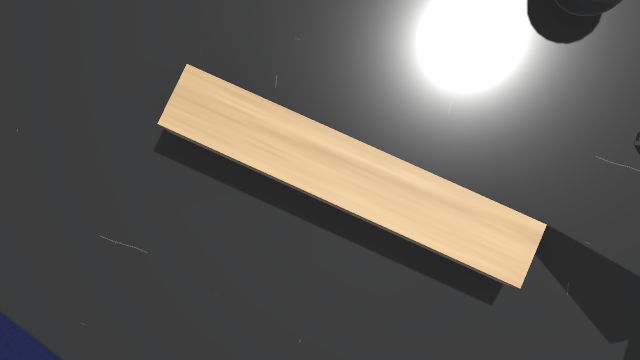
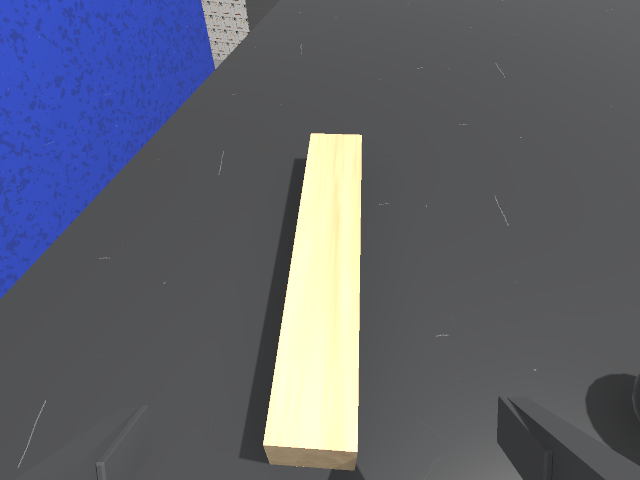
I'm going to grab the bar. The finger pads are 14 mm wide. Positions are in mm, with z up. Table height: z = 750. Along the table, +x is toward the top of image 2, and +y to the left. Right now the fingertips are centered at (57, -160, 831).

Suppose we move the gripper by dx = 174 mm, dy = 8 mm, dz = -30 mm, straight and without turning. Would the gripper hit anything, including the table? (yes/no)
no
